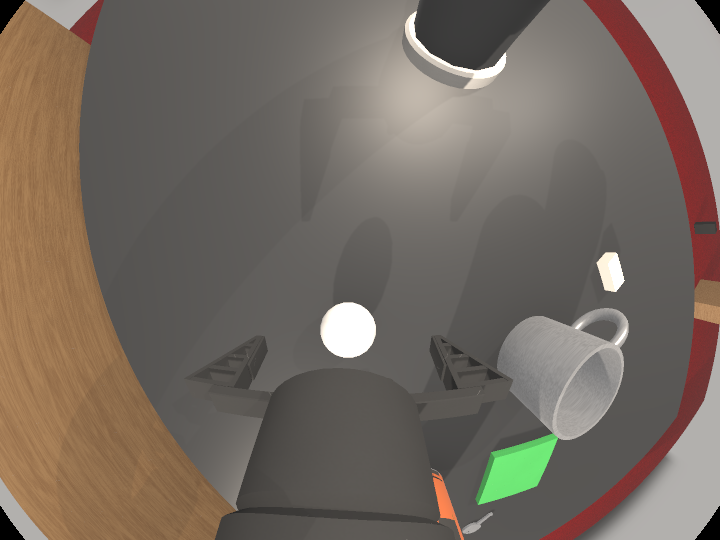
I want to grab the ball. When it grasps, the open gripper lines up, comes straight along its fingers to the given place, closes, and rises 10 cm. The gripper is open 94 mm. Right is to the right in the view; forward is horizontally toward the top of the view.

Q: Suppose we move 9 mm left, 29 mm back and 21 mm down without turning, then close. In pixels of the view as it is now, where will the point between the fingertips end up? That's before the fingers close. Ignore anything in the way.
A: [336, 374]

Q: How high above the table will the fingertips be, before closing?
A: 21 mm

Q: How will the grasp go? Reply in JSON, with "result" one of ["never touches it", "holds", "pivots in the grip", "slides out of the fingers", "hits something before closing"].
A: {"result": "never touches it"}
